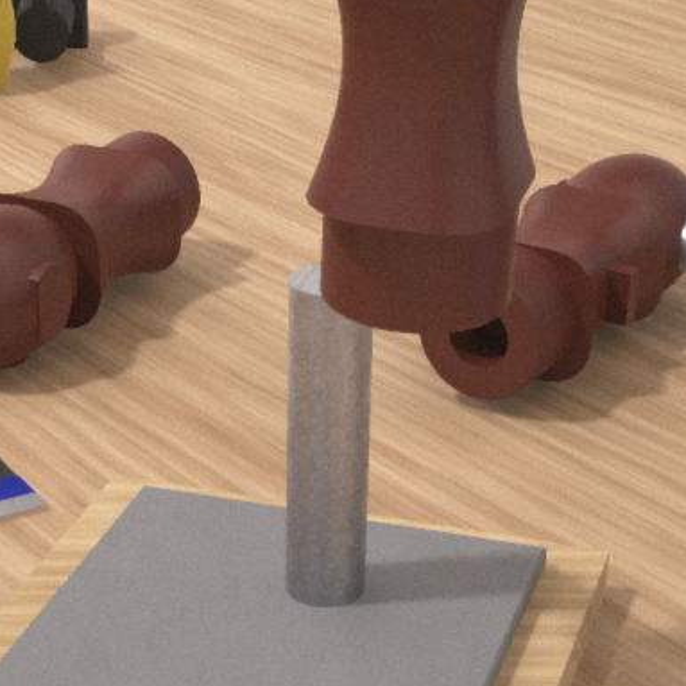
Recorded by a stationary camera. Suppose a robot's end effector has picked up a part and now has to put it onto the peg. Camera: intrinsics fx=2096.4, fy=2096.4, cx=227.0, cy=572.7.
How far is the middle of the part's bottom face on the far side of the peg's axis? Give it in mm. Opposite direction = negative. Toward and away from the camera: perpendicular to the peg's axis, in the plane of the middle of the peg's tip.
-9
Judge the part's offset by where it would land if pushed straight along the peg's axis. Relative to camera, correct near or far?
Far
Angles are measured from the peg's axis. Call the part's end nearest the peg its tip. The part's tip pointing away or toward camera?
away
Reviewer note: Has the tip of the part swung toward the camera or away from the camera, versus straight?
The tip has swung 2.5° away from the camera.
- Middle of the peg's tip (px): (331, 279)
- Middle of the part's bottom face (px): (414, 293)
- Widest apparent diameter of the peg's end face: 86 px
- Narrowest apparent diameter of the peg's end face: 32 px
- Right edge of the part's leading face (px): (510, 298)
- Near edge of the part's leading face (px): (415, 335)
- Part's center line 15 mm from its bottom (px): (424, 160)
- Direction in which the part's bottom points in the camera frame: [-0.01, 0.85, 0.53]
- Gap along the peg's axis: 2 mm
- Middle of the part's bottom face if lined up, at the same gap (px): (332, 260)
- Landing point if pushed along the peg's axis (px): (414, 314)
